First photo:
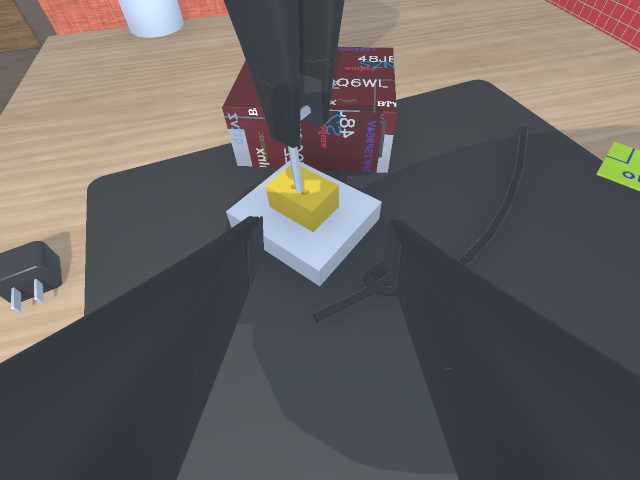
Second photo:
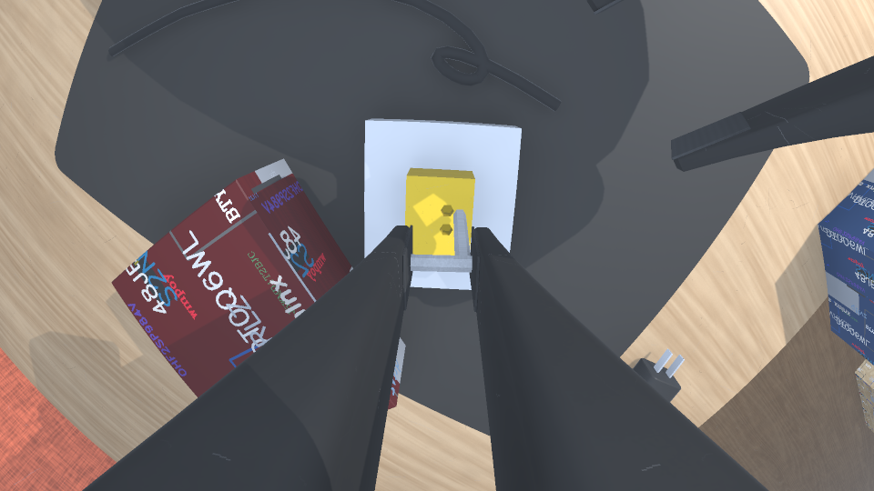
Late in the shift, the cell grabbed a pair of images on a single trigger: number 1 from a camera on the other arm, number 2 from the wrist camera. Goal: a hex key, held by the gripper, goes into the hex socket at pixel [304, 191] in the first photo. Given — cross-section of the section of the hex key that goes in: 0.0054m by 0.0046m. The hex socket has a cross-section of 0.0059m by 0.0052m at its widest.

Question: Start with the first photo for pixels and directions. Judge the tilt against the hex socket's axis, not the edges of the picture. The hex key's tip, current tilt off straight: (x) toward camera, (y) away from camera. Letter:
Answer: x
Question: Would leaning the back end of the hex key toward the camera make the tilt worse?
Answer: No
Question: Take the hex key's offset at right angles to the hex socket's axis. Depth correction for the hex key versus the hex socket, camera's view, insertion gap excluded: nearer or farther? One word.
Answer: farther
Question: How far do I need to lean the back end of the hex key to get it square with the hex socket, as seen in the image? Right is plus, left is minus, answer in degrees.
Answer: 2°
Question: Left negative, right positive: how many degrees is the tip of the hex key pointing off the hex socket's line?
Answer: 2°
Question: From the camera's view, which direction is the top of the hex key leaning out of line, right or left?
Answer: Left
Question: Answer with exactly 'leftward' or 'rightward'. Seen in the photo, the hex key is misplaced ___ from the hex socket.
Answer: leftward
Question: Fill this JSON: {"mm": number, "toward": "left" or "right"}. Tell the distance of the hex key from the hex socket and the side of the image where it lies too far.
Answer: {"mm": 3.5, "toward": "left"}
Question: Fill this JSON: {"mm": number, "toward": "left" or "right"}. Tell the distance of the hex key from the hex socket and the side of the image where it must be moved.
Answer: {"mm": 3.5, "toward": "right"}
